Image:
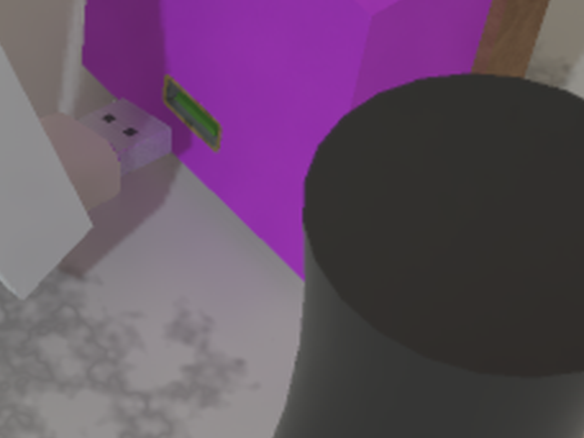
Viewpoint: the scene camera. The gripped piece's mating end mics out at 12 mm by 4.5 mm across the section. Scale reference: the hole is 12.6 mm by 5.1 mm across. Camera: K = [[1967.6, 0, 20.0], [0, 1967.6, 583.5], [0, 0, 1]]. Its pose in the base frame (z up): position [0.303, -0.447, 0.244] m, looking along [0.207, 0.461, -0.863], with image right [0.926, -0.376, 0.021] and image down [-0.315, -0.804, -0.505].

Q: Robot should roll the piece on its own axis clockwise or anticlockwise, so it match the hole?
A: clockwise

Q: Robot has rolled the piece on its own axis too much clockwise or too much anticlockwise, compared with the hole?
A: anticlockwise

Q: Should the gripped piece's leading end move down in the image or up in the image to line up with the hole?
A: Down

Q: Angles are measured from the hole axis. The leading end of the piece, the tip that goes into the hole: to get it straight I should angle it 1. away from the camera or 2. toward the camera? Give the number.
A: 2

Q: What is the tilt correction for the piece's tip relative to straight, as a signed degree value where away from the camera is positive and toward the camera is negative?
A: -4.4°

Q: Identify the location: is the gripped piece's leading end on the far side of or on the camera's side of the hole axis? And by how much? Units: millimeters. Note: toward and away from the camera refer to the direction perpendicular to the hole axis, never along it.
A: Far side, 1 mm

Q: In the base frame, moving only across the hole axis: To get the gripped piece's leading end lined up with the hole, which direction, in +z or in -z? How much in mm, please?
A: 0 mm

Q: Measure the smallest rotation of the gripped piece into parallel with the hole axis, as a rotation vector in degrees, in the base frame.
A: [1, -5, 0]

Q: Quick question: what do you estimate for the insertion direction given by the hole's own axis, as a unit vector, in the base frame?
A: [0.97, 0.25, 0.00]

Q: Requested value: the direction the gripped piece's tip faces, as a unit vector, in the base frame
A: [0.96, 0.25, -0.09]

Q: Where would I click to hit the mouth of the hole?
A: (191, 113)

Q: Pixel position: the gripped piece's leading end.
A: (148, 124)

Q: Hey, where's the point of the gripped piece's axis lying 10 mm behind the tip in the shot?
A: (98, 148)

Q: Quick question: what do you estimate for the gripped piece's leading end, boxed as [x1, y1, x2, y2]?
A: [123, 96, 173, 152]

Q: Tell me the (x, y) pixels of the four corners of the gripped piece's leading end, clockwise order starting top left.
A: (123, 96), (173, 127), (173, 152), (124, 121)

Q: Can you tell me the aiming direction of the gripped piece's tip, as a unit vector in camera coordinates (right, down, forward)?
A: [0.80, -0.46, 0.40]

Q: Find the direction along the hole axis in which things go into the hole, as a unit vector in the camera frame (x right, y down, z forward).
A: [0.80, -0.51, 0.32]

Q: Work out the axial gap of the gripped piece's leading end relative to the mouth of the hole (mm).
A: 7 mm

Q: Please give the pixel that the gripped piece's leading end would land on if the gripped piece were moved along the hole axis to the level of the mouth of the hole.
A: (184, 104)

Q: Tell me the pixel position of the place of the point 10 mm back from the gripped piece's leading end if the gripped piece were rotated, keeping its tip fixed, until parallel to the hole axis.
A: (97, 152)
